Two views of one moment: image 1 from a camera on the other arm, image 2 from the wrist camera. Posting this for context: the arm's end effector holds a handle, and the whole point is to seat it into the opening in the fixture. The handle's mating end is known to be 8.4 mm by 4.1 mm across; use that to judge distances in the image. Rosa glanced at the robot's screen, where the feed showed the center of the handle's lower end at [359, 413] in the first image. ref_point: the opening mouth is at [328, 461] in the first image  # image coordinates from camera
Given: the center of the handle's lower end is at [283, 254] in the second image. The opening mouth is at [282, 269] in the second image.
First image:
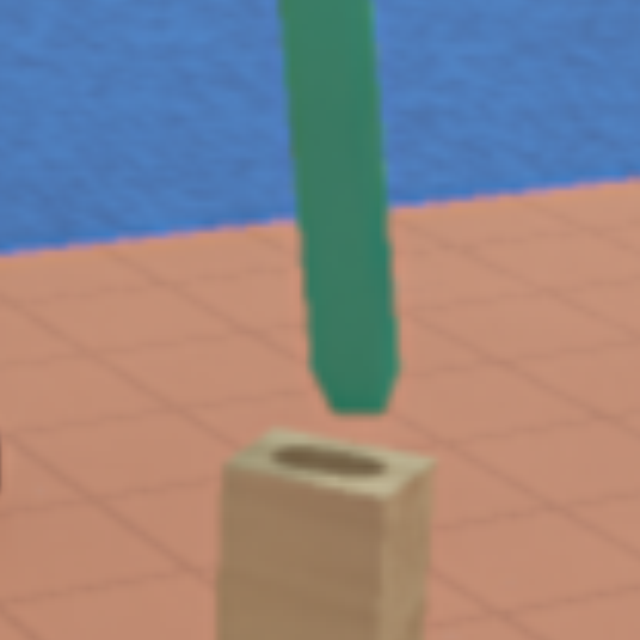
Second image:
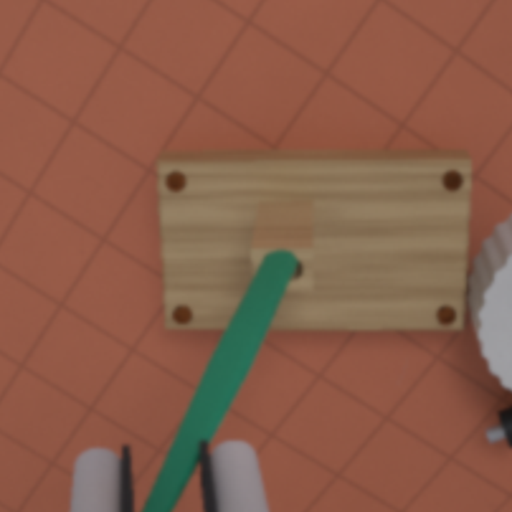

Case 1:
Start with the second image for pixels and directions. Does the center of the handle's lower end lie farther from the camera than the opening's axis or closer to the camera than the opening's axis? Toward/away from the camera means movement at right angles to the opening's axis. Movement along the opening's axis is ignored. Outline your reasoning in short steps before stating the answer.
The second image: leading end at [283, 254], opening at [282, 269]
The first image: leading end at [359, 413], opening at [328, 461]
Let g be the gap along the axis, d the offset away from the second image's camera, and s the offset to the right in the second image
s ≈ 0.0 mm
In the second image it looks -3.6 mm out along the axis: 0.37 g + 0.93 d = -3.6
In the first image it looks 4.3 mm out along the axis: 0.94 g - 0.3 d - 0.16 s = 4.3
Solving: g = 3.0 mm, d = -5.0 mm
=> Closer
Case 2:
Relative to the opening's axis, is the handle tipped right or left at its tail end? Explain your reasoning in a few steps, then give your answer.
Leading end at [283, 254]
50 mm back along its center line: [240, 342]
If it were straight, that would be at [276, 344]
The difference has a component of 35.4 px left
At about 4.98 px/mm, that's 35.4 / 4.98 = 7.1 mm
Its tail end leans asin(7.1 / 50) = 8° that way, so its leading end points right
=> Left
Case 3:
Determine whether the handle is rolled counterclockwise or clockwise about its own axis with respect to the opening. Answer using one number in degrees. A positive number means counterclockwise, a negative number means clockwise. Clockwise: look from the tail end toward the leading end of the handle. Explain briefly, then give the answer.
Across its leading end, its midline runs from [273, 254] to [293, 255]
Matched to the opening, that would run from [273, 254] to [293, 255]
So it's rolled about 0°
=> 0
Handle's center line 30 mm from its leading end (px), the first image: [331, 73]
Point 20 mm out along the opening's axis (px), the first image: [340, 238]
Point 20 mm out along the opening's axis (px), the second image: [279, 301]
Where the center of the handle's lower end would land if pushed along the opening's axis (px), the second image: [283, 250]
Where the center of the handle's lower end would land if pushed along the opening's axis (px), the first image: [357, 445]
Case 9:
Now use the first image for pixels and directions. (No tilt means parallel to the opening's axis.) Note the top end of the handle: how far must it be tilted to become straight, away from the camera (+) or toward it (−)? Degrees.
-4°
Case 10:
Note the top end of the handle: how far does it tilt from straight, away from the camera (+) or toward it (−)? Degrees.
4°
